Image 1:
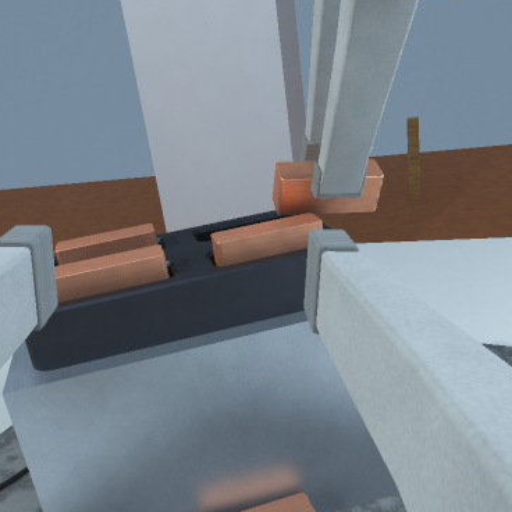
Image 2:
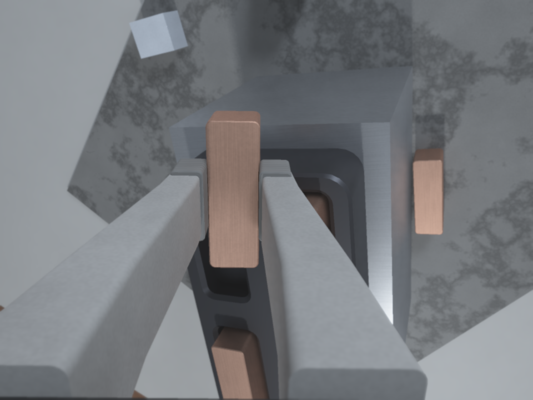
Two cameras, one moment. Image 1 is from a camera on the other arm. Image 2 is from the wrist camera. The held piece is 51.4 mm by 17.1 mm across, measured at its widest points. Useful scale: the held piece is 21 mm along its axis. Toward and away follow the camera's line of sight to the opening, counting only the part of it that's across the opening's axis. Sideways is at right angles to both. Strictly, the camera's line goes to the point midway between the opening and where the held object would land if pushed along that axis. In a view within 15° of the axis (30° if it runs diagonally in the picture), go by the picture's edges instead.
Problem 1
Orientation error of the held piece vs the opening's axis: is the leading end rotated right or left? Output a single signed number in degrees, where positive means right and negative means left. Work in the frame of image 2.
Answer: -11

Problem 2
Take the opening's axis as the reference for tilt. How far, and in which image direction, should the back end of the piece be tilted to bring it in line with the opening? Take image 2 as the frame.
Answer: 11° to the left

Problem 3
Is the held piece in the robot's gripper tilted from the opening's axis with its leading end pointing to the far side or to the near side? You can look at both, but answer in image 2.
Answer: Far side

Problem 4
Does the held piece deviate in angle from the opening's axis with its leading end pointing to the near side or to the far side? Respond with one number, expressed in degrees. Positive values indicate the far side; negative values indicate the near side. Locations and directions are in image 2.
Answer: 19

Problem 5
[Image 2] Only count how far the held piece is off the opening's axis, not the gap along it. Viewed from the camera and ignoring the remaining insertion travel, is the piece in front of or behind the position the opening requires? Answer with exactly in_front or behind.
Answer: in_front

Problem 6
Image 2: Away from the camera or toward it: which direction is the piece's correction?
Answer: Away from the camera.

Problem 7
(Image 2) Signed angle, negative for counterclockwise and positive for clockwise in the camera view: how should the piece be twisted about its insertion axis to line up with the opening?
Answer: -7°

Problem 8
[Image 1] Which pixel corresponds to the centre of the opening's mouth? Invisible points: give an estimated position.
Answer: [247, 225]

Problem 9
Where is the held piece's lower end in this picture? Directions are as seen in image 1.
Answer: [323, 204]

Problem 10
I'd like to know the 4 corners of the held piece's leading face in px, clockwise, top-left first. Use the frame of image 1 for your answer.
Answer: [271, 197], [366, 193], [376, 212], [277, 216]

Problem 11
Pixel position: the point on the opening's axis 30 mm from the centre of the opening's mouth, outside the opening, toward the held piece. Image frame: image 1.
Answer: [239, 171]

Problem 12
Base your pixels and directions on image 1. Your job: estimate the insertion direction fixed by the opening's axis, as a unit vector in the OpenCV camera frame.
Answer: [0.15, 0.92, 0.37]

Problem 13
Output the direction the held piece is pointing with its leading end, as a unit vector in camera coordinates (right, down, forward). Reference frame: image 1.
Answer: [-0.03, 0.75, 0.66]

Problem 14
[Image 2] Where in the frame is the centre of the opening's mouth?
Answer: [216, 247]

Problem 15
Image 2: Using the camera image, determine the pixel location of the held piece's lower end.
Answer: [237, 179]

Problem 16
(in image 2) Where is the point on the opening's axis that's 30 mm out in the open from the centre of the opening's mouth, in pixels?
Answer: [182, 288]

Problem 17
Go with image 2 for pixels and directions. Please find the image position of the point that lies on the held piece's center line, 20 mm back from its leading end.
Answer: [233, 197]

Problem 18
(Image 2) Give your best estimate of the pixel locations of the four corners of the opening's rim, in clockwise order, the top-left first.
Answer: [182, 189], [228, 191], [248, 301], [207, 295]

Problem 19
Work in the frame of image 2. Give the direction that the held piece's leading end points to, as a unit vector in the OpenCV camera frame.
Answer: [0.00, -0.34, 0.94]

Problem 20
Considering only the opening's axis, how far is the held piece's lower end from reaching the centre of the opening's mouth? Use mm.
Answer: 8.8 mm

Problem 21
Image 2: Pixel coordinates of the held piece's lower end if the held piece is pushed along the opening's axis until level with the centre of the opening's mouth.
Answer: [246, 170]

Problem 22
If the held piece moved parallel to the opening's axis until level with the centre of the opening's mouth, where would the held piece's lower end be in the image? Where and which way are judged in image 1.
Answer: [324, 220]
